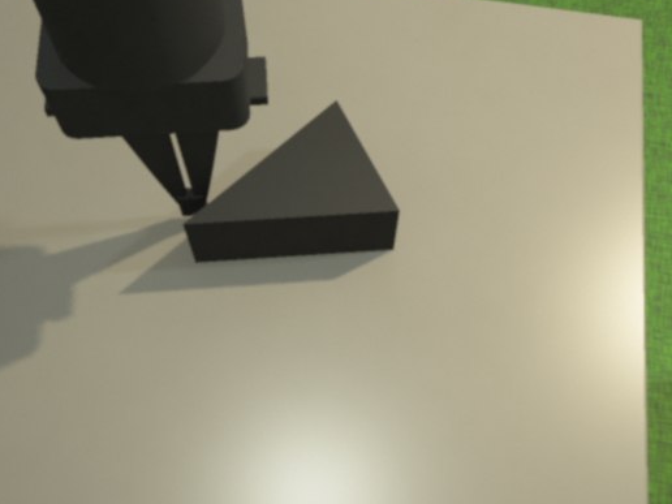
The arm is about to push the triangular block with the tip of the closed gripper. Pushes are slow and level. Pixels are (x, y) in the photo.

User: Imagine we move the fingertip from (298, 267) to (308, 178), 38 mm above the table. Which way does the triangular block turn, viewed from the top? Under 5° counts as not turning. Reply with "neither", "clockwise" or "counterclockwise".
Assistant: neither
